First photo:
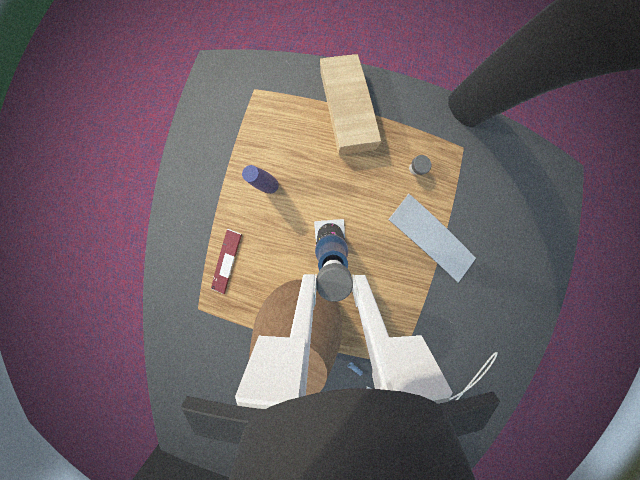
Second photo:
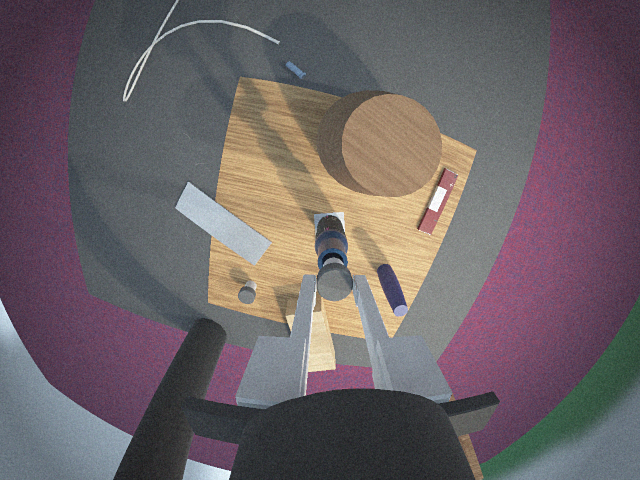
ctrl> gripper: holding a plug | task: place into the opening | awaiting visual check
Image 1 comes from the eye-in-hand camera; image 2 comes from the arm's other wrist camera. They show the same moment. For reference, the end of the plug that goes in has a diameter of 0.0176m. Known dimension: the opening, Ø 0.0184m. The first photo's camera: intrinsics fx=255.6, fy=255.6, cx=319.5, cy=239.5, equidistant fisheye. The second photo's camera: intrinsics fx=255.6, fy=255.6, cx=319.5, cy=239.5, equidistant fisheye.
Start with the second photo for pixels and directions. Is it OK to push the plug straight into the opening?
Yes. It's lined up and straight, so guide it straight in.

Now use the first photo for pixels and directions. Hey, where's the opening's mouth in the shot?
(333, 265)

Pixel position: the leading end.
(333, 269)

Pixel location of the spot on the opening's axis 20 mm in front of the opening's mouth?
(334, 273)

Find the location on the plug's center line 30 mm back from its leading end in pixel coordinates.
(334, 284)

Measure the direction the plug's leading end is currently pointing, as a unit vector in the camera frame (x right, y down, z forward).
[0.02, -0.21, 0.98]

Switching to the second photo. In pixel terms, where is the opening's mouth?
(332, 262)

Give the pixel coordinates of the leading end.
(333, 267)

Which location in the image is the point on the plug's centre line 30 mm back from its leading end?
(334, 284)

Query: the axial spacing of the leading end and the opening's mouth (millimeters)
10.9 mm

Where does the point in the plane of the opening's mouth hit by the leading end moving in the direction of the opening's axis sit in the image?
(333, 262)

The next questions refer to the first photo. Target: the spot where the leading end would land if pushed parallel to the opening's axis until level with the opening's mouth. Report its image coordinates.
(332, 265)
